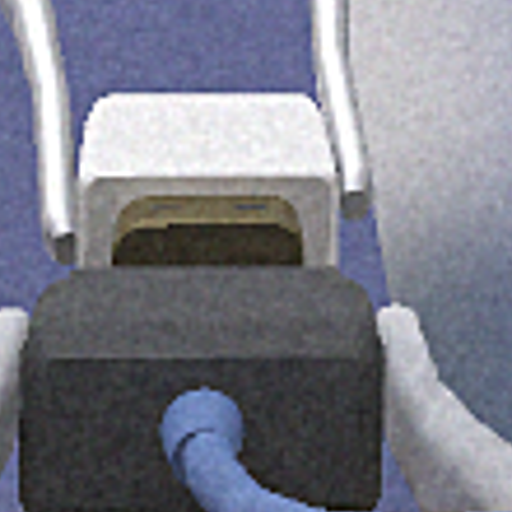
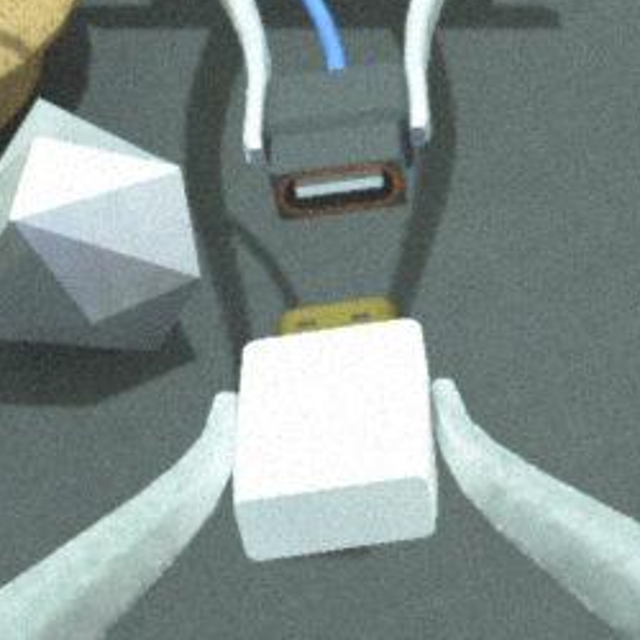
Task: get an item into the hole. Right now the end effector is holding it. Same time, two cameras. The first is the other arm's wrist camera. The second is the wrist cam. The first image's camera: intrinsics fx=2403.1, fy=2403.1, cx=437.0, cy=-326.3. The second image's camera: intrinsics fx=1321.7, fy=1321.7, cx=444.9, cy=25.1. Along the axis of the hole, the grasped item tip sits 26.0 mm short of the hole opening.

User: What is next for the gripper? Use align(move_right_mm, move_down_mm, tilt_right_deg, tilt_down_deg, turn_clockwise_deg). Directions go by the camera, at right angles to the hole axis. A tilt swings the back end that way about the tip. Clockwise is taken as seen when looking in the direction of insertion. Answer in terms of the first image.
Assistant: align(-0.3, -0.1, 1, 6, 0)

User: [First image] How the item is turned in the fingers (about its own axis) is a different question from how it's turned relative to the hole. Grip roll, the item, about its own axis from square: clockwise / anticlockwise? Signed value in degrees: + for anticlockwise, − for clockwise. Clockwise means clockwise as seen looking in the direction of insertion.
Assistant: 8
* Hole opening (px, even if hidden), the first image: (203, 334)
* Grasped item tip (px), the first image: (209, 257)
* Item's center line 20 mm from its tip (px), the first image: (206, 185)
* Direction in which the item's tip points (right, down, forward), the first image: [0.11, 0.08, -0.99]
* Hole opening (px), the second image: (339, 190)
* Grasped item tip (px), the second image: (336, 320)
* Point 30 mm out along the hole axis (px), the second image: (339, 342)
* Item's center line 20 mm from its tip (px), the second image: (336, 430)
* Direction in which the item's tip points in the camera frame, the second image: [-0.07, -0.46, 0.89]
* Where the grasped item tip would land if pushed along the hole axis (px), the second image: (337, 191)
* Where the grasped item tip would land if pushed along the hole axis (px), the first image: (208, 335)
